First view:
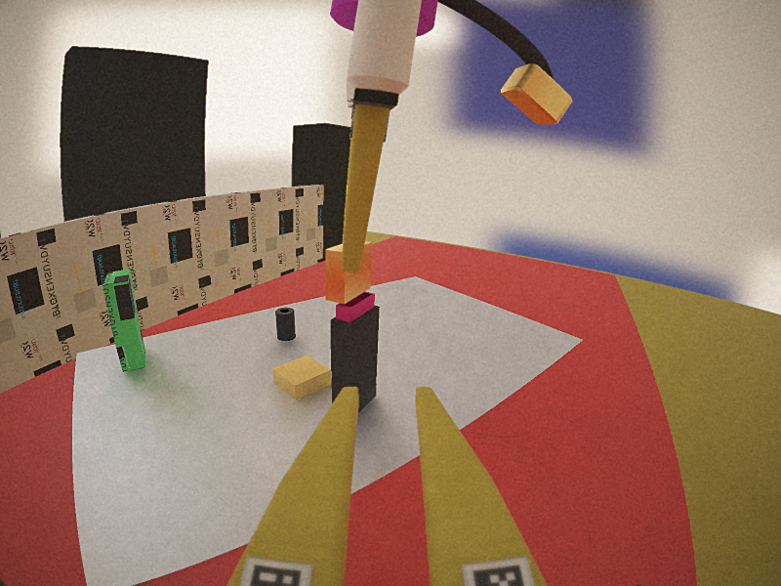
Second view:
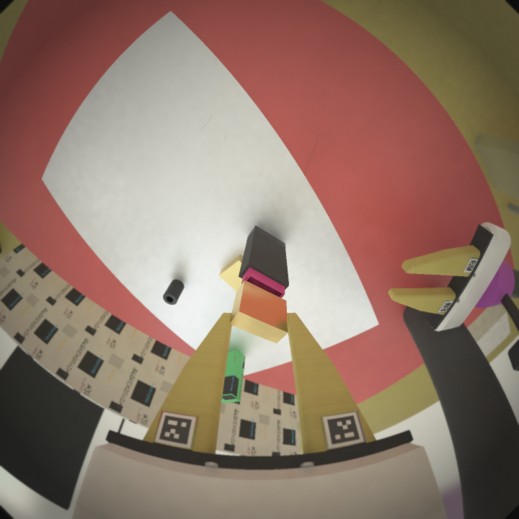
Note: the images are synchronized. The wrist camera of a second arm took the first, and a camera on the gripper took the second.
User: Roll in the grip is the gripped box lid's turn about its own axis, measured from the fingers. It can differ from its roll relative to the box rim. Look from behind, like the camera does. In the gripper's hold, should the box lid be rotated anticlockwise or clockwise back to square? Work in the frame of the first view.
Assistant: It should be rotated anticlockwise by 30 degrees.
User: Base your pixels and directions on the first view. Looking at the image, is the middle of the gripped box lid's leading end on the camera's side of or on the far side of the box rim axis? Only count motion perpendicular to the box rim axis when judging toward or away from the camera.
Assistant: Far side
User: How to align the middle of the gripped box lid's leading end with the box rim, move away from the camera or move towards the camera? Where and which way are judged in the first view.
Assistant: Towards
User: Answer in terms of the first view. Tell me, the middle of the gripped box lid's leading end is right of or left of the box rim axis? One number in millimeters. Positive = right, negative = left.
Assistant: -5
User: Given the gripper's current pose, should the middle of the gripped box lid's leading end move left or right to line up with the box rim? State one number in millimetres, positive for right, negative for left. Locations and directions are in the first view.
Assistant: 5
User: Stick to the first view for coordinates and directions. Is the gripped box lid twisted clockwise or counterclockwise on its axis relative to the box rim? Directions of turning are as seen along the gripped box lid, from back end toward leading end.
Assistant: Counterclockwise
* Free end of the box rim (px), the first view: (356, 298)
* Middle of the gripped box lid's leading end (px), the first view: (349, 294)
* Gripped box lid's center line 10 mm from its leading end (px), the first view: (349, 279)
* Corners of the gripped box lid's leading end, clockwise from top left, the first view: (325, 300), (353, 284), (370, 288), (344, 304)
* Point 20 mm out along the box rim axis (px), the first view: (356, 270)
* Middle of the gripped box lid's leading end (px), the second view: (261, 296)
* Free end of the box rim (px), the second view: (263, 289)
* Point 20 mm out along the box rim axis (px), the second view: (262, 307)
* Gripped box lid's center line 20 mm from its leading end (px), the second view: (260, 314)
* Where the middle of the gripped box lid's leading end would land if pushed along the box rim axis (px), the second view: (261, 294)
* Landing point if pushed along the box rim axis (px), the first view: (349, 298)
